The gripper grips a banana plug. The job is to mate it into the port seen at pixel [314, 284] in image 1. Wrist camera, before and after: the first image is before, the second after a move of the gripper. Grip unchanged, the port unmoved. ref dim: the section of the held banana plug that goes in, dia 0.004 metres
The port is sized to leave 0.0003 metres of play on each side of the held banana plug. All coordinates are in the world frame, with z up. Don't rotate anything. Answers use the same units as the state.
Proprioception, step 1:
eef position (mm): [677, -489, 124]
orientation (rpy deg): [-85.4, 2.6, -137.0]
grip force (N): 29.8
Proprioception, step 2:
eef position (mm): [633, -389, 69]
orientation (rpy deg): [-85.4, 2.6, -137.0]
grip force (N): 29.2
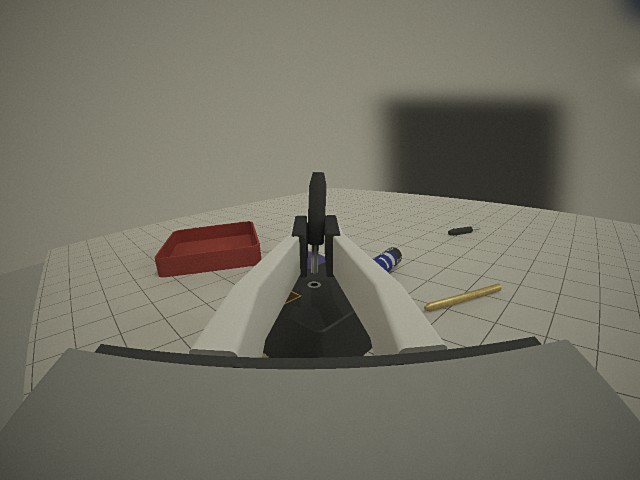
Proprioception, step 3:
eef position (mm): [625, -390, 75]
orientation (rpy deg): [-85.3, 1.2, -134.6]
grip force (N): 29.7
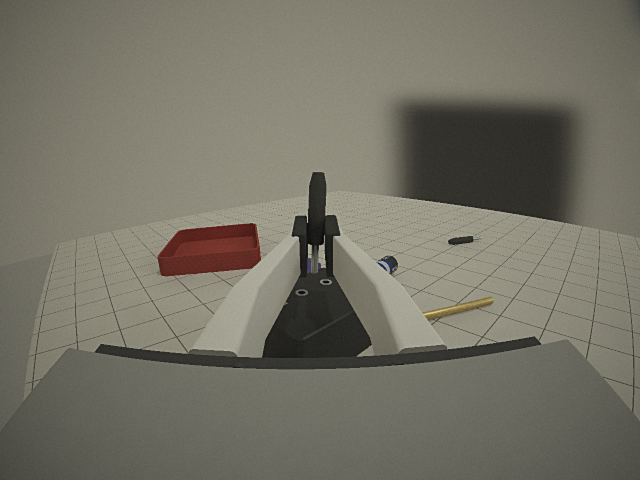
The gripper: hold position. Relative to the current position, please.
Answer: [0, 0, 0]

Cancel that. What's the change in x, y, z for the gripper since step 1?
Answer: [-52, 99, -49]
